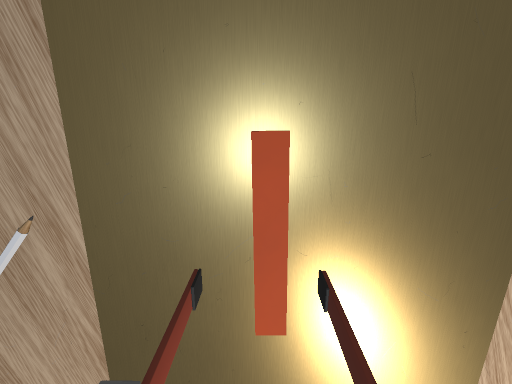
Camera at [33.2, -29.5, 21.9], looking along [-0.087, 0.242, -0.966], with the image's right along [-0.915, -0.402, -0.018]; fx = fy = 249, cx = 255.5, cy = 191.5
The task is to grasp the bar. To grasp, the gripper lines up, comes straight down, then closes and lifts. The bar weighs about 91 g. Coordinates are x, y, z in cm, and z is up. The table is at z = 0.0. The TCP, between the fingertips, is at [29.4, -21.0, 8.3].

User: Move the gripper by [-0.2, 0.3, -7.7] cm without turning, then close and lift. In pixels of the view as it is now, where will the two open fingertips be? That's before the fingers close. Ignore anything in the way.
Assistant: [222, 233] and [300, 233]

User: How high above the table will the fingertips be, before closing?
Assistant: 0.7 cm

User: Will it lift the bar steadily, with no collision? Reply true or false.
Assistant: true

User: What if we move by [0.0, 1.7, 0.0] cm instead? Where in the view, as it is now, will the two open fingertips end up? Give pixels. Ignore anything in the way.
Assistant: [192, 300] and [305, 301]

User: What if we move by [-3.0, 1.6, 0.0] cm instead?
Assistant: [236, 315] and [348, 317]

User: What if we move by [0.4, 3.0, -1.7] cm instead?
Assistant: [187, 296] and [288, 297]

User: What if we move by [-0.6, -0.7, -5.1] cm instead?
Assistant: [225, 238] and [314, 239]
